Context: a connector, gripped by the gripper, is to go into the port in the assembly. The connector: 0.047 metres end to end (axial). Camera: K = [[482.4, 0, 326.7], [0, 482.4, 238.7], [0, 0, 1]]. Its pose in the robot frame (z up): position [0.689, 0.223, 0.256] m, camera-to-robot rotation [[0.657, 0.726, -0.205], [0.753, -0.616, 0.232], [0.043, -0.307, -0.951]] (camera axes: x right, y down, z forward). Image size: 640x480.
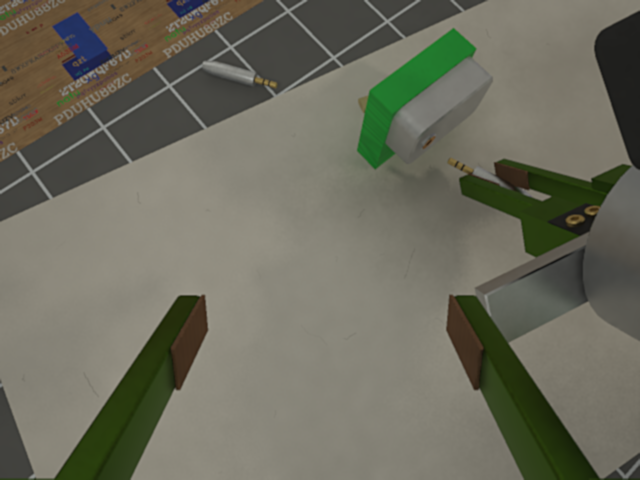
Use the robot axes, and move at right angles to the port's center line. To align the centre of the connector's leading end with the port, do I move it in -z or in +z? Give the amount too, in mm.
+z, 9 mm

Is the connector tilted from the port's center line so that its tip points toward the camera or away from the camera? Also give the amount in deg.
Unclear from this view: somewhere between 22° toward and 11° away. I'd look again from closer, or from another side.

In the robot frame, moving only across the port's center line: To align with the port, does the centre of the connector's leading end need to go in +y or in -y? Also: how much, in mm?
-y, 6 mm

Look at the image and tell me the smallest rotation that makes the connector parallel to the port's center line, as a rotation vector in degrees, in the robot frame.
[0, 5, -16]

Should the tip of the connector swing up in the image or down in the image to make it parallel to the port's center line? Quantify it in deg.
Up, 16°

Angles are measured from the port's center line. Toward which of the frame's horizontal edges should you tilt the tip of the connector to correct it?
Toward the top edge

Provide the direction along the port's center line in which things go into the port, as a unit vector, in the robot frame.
[-1.00, 0.00, 0.00]

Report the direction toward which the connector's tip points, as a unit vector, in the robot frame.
[-0.96, -0.27, -0.09]

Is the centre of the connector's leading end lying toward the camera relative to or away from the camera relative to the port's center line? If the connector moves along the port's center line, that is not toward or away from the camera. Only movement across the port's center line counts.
Away
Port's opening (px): [428, 142]
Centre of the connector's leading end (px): [448, 160]
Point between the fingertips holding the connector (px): [482, 176]
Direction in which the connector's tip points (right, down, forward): [-0.84, -0.50, 0.22]
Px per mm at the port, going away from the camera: 0.4
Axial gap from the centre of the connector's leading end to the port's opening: 12 mm
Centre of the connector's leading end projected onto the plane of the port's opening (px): [432, 144]
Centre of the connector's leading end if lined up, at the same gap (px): [445, 158]
